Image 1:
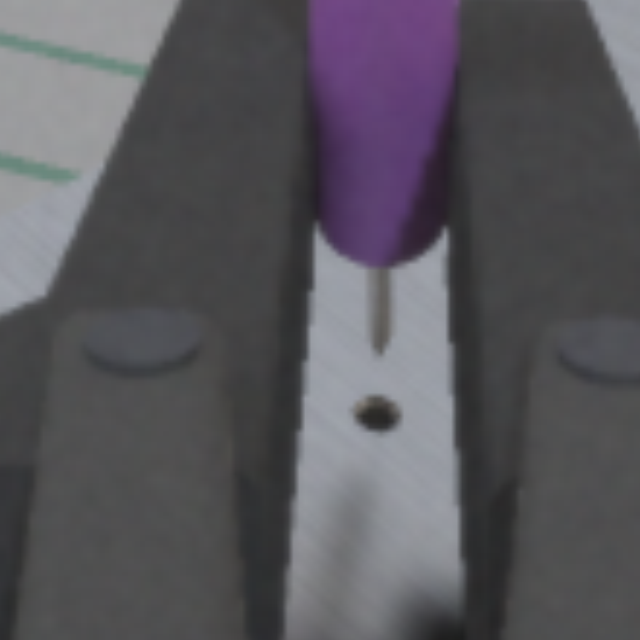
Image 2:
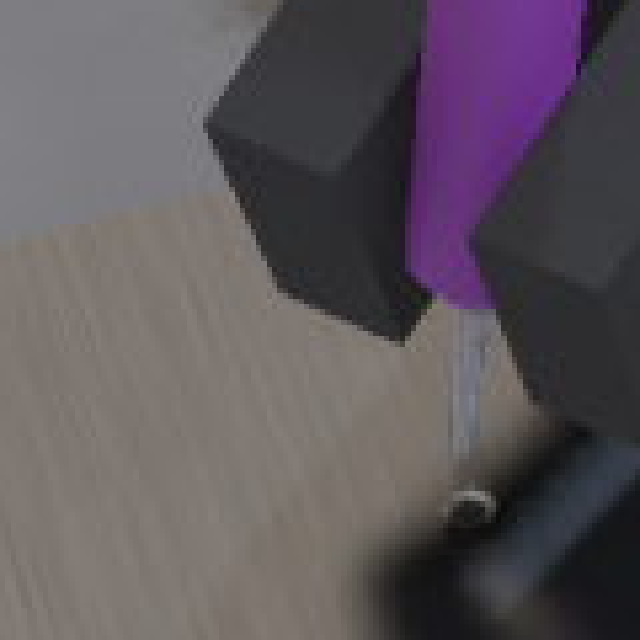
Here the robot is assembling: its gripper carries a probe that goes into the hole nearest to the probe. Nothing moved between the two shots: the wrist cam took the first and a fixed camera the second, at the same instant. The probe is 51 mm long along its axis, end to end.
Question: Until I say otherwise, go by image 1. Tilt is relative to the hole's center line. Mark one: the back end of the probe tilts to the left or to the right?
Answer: left
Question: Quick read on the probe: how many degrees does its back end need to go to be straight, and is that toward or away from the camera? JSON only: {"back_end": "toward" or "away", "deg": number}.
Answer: {"back_end": "away", "deg": 16.8}
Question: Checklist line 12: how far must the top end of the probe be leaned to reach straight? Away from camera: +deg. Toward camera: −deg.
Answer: 16.8°
